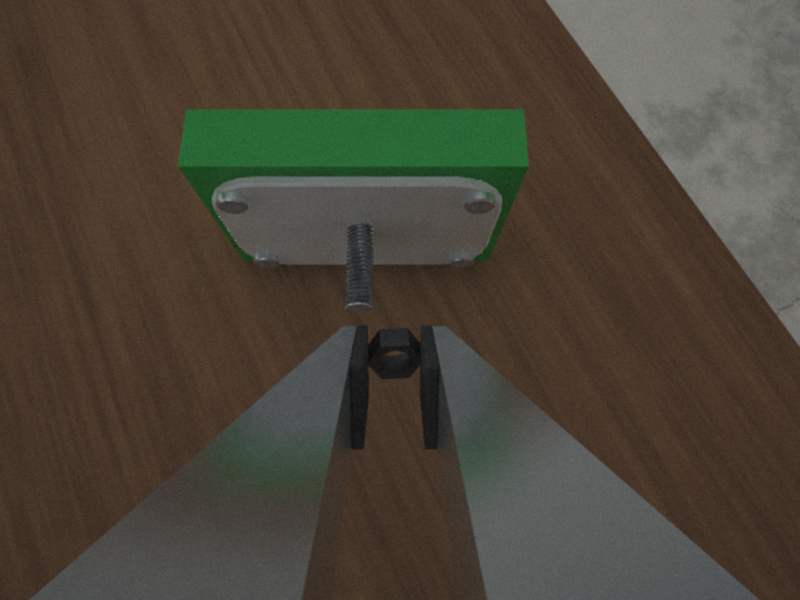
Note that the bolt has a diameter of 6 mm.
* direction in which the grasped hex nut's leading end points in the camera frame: [-0.06, -0.66, 0.75]
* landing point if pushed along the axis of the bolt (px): (393, 307)

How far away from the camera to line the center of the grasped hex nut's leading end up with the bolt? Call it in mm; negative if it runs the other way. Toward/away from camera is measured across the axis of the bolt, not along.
1.1
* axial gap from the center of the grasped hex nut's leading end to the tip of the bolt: 7.8 mm
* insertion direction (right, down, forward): [0.00, -0.95, 0.31]
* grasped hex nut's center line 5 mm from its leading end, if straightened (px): (393, 368)
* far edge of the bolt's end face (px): (359, 312)
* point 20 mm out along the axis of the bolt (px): (356, 405)

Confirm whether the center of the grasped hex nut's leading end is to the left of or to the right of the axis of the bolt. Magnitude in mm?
right, 7.3 mm

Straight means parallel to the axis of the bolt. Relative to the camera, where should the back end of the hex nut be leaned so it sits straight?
Away from the camera

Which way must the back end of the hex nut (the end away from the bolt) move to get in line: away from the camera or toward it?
Away from the camera
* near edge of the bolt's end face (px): (358, 304)
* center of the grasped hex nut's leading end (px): (393, 344)
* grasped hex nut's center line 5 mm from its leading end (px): (395, 362)
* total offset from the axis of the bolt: 7.4 mm
